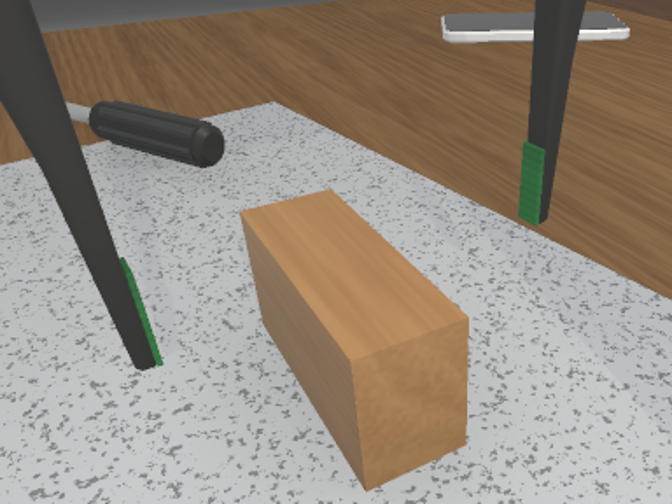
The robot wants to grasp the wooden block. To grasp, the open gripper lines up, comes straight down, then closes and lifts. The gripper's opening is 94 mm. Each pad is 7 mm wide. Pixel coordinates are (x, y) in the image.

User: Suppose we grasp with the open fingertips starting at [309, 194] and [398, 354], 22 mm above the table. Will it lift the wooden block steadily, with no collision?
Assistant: No.
